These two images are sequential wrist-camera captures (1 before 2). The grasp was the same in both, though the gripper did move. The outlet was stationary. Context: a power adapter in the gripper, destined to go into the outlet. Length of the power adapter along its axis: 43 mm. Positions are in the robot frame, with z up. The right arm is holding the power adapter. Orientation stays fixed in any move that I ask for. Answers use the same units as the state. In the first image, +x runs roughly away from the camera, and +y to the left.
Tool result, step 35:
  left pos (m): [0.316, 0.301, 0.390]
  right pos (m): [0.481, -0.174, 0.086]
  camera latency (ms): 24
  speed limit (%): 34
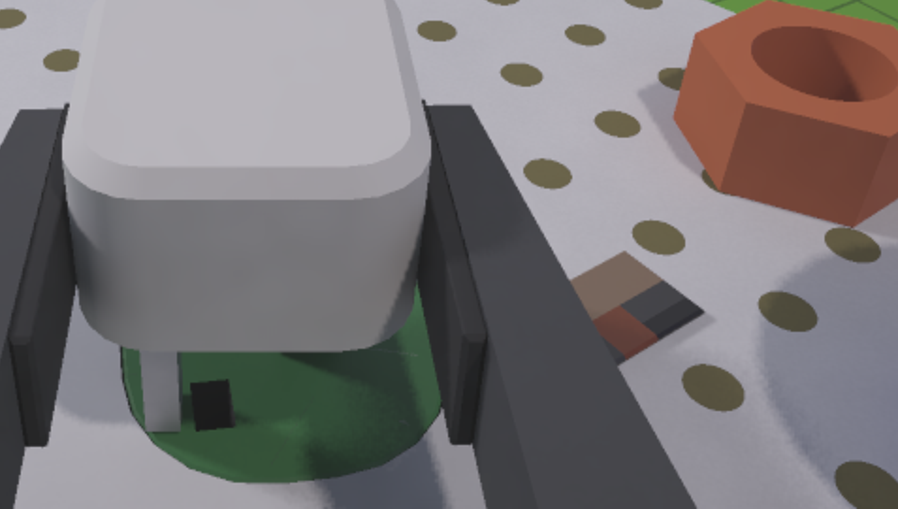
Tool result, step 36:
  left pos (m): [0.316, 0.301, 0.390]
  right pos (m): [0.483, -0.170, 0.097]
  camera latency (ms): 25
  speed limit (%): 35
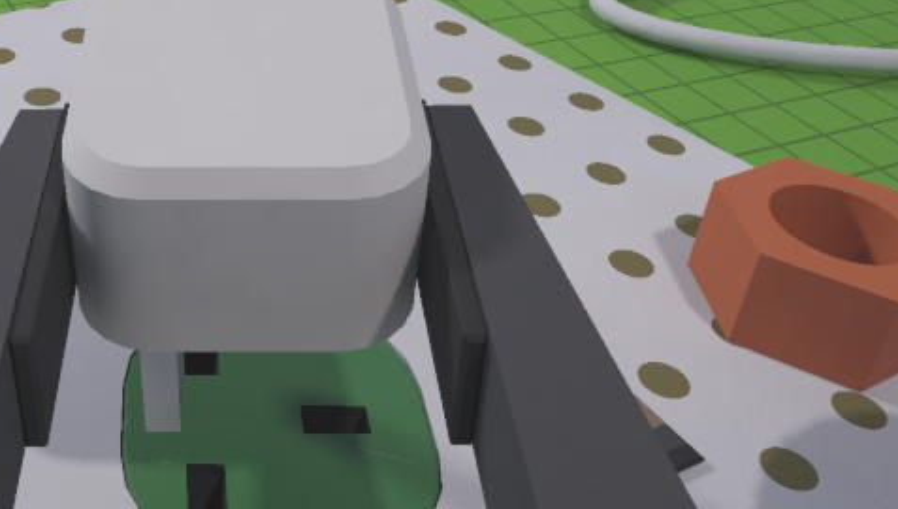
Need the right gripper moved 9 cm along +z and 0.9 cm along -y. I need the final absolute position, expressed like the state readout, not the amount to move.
[0.483, -0.179, 0.187]
